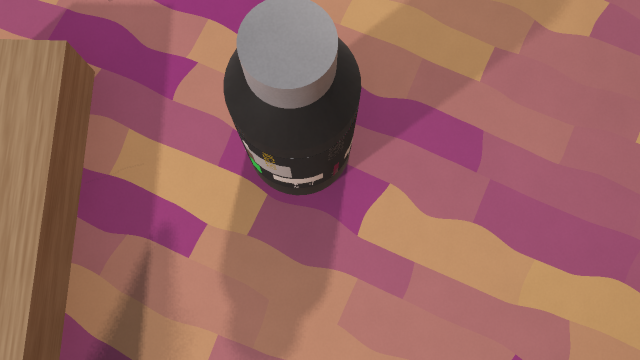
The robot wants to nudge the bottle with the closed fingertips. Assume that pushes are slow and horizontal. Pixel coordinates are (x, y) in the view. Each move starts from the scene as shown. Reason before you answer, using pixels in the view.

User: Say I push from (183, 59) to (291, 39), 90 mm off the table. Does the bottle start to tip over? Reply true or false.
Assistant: Center of mass: (295, 112)
The push is 90 mm up, and the edge of the base is 22 mm past the center of mass.
Tipping takes table friction over about 0.2, and most tables have more.
Answer: true

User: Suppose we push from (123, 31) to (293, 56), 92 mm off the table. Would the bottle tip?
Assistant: Center of mass: (295, 112)
The push is 92 mm up, and the edge of the base is 22 mm past the center of mass.
Tipping takes table friction over about 0.2, and most tables have more.
Answer: Yes
